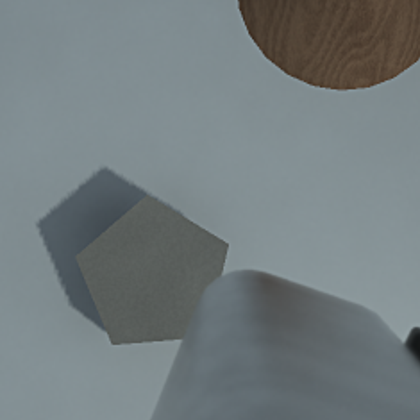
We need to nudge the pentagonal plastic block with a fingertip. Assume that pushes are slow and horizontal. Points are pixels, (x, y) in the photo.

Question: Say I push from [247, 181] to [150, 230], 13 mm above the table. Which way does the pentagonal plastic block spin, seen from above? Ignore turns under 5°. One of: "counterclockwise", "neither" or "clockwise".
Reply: counterclockwise
